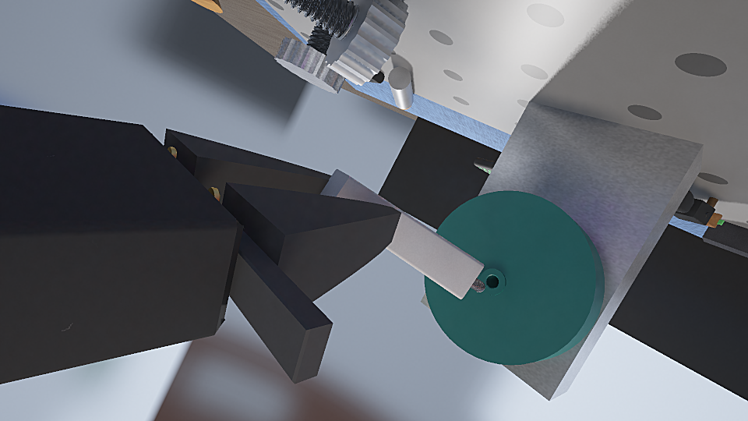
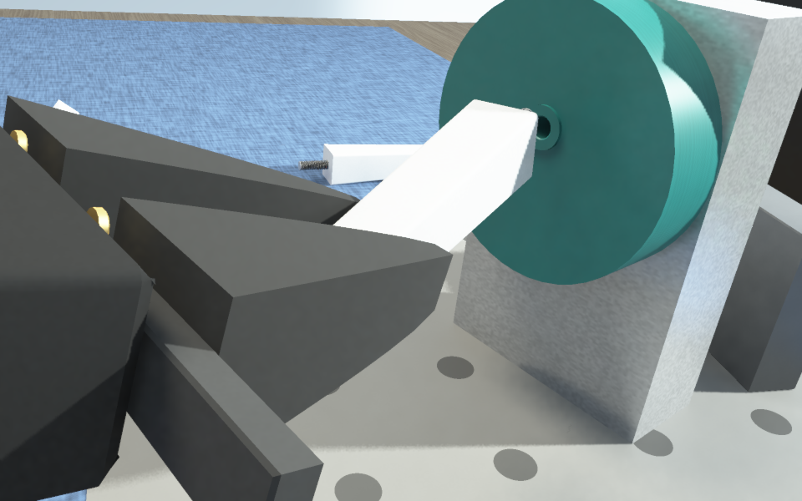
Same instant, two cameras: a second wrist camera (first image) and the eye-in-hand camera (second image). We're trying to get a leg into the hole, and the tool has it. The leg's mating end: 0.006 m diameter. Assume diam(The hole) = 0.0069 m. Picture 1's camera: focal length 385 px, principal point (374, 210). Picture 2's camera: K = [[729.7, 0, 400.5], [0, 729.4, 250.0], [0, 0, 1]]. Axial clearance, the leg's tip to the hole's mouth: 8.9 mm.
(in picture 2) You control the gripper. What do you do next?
Swing the leg's rear end 16° toward the top of the picture and 14° further from the camera, pivoting on its tip. Move the leg 4.1 mm toward the bottom of the picture and 2.5 mm further from the camera. Then push it straight in.

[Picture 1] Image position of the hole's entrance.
(492, 281)

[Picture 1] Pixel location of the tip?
(480, 287)

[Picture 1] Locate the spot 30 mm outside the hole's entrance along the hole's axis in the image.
(468, 276)

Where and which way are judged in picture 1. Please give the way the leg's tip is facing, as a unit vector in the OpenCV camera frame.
[0.71, 0.48, 0.51]

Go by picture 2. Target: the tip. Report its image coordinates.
(526, 117)

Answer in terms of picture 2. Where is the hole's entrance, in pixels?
(541, 127)

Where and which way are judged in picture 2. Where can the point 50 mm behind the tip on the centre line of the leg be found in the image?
(449, 186)

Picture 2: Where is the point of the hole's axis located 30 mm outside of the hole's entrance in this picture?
(474, 140)

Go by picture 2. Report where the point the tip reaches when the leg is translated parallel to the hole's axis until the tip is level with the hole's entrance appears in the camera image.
(545, 113)

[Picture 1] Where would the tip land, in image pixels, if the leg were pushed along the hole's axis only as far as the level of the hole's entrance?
(487, 288)

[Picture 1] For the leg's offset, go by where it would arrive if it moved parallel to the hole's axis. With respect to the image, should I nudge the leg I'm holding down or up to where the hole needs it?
up

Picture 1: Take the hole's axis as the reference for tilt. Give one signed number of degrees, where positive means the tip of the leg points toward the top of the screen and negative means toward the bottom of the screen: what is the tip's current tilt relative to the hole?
-15
